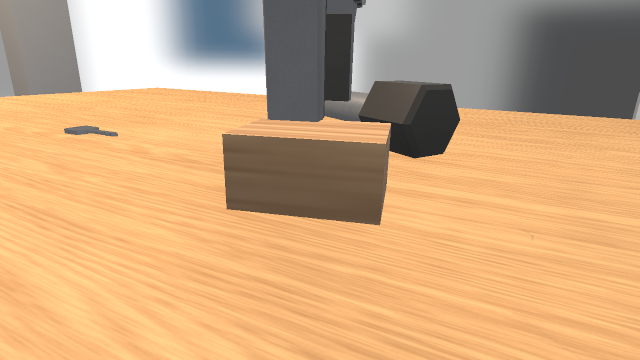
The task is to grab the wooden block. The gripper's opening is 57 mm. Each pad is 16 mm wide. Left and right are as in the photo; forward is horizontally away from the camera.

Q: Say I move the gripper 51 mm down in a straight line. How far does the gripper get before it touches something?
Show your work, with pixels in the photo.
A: Path of the gripper's tip: (318, 107) to (316, 223)
Height above the table: 38 mm to -13 mm
After 39 mm, a finger hits the table at (313, 177).
Answer: About 39 mm
